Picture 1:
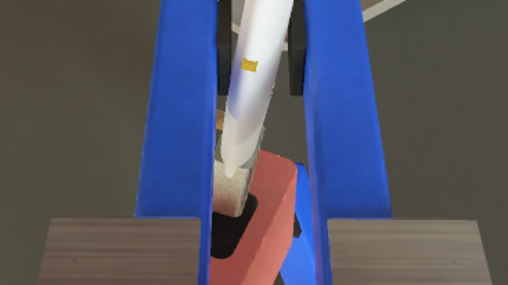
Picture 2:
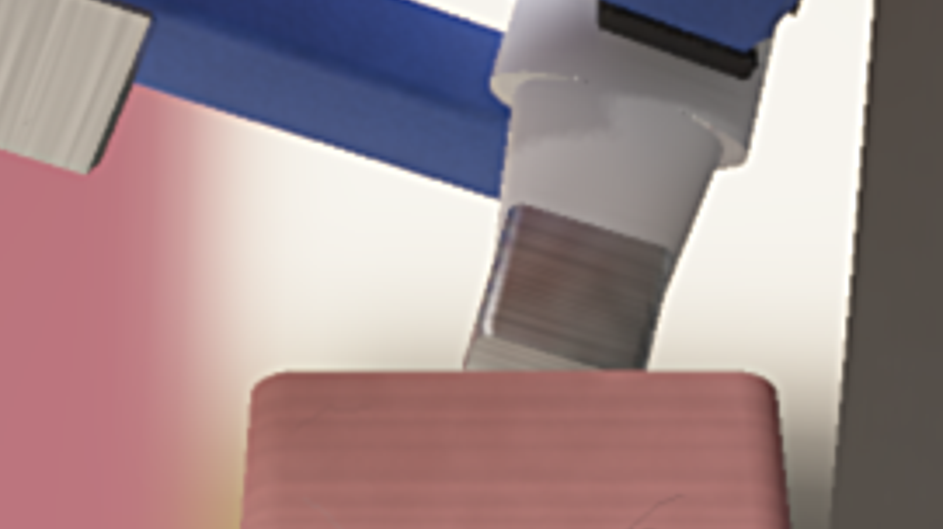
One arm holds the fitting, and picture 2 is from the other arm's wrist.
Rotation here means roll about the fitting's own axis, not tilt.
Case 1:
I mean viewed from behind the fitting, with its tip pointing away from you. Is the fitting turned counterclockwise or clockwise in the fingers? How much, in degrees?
clockwise, 12.7°

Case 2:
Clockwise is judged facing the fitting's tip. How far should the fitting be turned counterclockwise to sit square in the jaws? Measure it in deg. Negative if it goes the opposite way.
-12.7

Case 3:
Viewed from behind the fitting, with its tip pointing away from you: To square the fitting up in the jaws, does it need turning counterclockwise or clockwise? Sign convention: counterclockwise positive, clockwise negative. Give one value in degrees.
12.7

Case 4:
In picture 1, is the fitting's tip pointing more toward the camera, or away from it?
away
